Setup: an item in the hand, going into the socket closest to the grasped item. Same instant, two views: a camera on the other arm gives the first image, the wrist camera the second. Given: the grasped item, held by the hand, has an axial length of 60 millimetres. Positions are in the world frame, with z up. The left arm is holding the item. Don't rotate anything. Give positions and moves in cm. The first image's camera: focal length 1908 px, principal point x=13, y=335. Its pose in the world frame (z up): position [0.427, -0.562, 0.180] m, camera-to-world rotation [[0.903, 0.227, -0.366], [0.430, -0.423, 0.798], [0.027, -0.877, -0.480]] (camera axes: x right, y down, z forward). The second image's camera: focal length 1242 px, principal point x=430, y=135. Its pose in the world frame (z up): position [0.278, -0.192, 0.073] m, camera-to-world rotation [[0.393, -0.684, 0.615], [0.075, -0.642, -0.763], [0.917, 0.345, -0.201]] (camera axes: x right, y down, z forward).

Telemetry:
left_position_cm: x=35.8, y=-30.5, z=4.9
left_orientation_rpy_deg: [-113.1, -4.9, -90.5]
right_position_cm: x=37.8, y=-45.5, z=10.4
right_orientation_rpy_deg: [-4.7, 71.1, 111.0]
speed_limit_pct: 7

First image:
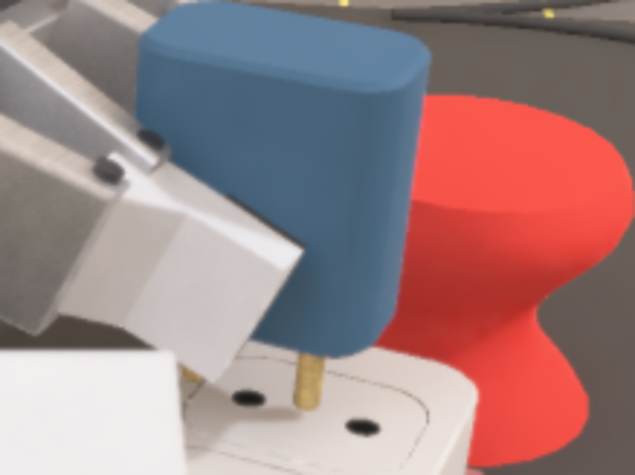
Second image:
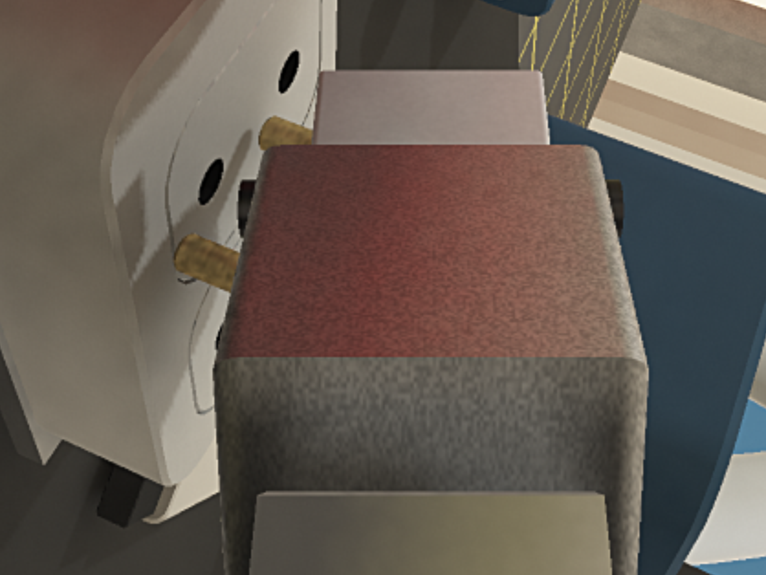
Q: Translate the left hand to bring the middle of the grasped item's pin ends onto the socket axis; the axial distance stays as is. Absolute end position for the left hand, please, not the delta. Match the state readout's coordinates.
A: x=36.7, y=-30.5, z=4.9
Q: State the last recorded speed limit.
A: 7%
